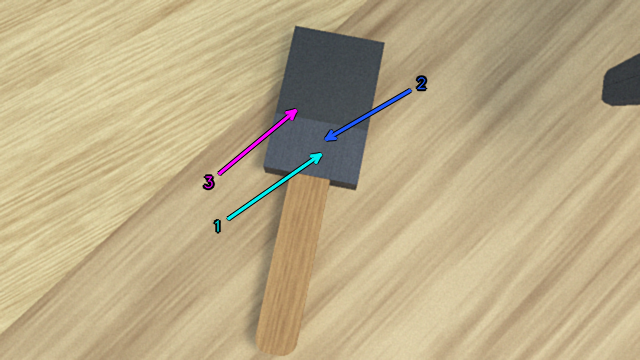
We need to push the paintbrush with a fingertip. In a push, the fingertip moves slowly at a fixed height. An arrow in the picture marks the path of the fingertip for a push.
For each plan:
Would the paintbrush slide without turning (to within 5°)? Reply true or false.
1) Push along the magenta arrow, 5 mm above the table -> false
